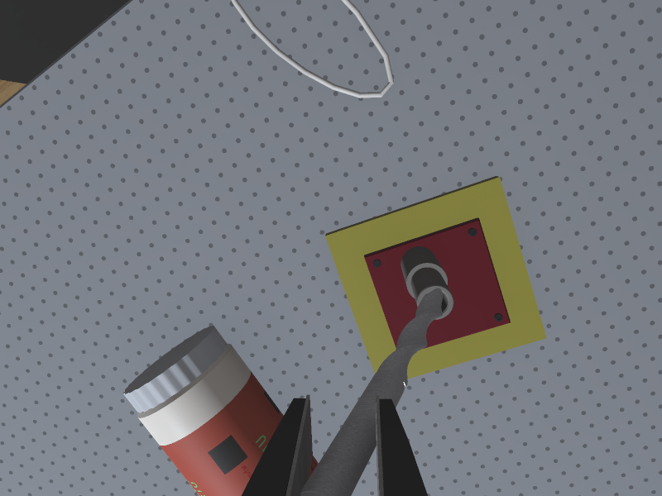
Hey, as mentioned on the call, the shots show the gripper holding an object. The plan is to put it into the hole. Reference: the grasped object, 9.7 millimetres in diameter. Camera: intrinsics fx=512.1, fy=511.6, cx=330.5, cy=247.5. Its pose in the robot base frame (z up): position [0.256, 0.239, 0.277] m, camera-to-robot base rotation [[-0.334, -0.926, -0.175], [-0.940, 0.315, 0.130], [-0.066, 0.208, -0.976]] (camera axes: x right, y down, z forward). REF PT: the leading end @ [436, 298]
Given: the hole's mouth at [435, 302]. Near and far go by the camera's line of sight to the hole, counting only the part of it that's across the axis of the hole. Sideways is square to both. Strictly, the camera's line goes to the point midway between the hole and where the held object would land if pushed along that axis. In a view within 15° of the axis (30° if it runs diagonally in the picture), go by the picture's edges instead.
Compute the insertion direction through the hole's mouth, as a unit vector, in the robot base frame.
[0.00, 0.00, -1.00]

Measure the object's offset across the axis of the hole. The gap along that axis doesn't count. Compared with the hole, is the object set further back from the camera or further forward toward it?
Further forward

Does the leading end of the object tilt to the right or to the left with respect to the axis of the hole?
right

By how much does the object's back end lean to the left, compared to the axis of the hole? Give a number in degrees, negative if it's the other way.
21.2

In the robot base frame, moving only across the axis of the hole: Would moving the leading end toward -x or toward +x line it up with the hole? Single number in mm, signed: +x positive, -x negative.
-2.3

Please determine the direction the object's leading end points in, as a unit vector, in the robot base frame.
[0.00, -0.36, -0.93]

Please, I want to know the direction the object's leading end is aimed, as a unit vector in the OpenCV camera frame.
[0.40, -0.31, 0.86]

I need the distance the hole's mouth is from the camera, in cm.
21.1 cm

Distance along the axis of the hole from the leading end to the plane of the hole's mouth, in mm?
2.6 mm

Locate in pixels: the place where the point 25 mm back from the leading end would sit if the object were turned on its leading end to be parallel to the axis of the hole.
[446, 320]

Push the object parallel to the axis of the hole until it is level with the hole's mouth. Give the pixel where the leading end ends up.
[436, 296]

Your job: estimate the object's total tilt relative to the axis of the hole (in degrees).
21.3
